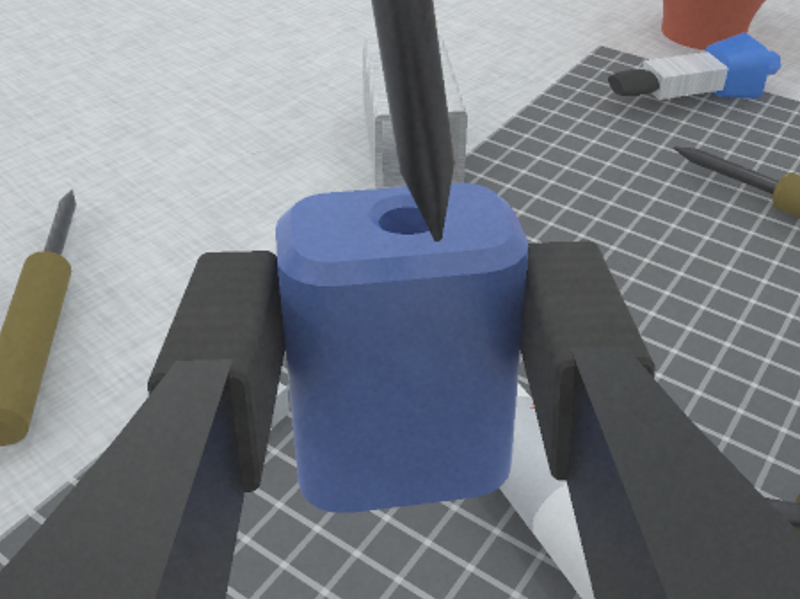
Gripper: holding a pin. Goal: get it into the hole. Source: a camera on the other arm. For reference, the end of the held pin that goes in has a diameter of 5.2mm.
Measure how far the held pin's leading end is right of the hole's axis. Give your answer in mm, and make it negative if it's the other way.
3

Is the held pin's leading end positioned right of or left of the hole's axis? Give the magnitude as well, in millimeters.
right, 3 mm

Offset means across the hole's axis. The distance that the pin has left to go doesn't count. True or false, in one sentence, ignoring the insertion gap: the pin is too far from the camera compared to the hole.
False, it is not too far from the camera.

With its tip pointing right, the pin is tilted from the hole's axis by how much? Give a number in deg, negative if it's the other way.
8

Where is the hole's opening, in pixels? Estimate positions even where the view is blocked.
(407, 213)

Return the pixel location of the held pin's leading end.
(438, 239)

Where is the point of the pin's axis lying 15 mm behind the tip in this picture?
(415, 91)

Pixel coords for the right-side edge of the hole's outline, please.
(436, 213)

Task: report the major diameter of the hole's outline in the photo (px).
58 px

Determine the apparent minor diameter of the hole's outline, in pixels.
30 px

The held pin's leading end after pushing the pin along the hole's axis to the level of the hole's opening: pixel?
(436, 337)

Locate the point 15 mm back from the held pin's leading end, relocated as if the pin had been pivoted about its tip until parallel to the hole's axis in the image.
(440, 94)

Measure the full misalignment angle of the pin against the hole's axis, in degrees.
9°

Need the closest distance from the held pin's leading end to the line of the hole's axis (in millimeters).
25 mm
